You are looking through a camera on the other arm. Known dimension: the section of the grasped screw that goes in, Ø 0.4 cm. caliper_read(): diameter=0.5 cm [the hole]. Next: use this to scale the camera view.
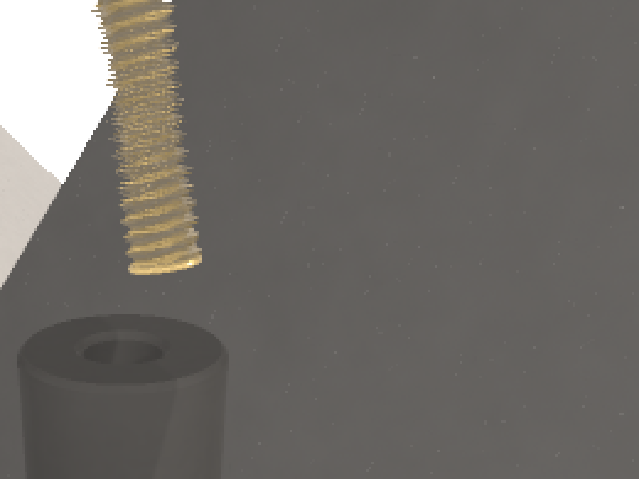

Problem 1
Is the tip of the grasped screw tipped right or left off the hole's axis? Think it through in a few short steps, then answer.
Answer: Tip at (165, 267)
10 mm back along its center line: (138, 50)
If it were straight, that would be at (169, 48)
The difference has a component of 31.4 px left
At about 21.28 px/mm, that's 31.4 / 21.28 = 1.5 mm
Its rear end leans asin(1.5 / 10) = 9° that way, so its tip points right
=> right
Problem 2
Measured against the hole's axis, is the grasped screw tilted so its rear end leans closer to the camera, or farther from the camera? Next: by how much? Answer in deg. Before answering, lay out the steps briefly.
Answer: If it were straight, the grasped screw would be seen about 74° from end-on
It's seen about 82° from end-on
Its rear end leans 82 - 74 = 8° farther from the camera, so its tip points closer to the camera
=> farther, 8°
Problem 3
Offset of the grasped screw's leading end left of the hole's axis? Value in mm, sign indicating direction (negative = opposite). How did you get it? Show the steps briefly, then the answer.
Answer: Tip at (165, 267), hole at (122, 346)
Gap along the axis ≈ 6.3 mm
Pushed straight in, it lands at (163, 381)
Its miss has a component of 40.9 px right
Scale that way ≈ 17.1 px/mm
Offset = 40.9 / 17.1 = 2.4 mm
=> -2.4
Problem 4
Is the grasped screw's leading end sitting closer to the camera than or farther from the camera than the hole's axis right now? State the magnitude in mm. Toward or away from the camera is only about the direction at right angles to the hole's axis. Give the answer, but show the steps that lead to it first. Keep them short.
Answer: Tip at (165, 267), hole at (122, 346)
Gap along the axis ≈ 6.3 mm
Pushed straight in, it lands at (163, 381)
Its miss has a component of 34.7 px closer to the camera
Scale that way ≈ 6.27 px/mm
Offset = 34.7 / 6.27 = 5.5 mm
=> closer, 5.5 mm
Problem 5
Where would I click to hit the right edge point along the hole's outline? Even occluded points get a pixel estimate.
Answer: (163, 346)
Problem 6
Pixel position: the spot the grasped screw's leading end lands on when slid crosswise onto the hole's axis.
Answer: (122, 240)
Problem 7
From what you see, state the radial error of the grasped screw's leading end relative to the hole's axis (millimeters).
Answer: 6.0 mm
